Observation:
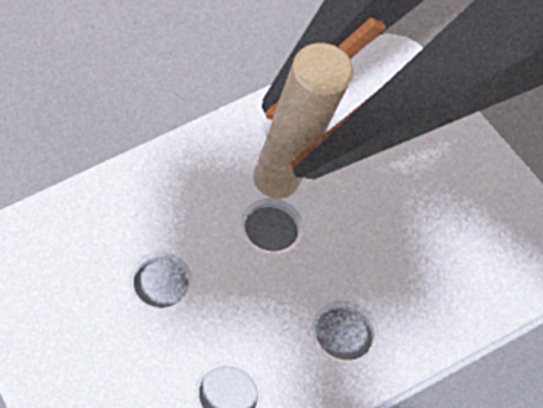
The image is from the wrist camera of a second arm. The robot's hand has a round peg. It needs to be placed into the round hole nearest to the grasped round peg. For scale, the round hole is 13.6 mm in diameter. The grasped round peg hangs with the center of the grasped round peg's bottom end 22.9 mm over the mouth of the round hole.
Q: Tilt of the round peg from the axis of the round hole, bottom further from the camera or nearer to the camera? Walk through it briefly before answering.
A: If it were straight, the round peg would be seen about 31° from end-on
It's seen about 28° from end-on
Its top leans 31 - 28 = 3° nearer to the camera, so its bottom points further from the camera
Answer: Further
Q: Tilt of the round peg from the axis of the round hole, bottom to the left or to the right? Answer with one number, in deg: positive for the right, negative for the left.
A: -3
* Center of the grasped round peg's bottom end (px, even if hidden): (276, 178)
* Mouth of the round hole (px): (272, 225)
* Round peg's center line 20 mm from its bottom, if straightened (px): (290, 129)
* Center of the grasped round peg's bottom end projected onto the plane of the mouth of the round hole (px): (262, 224)
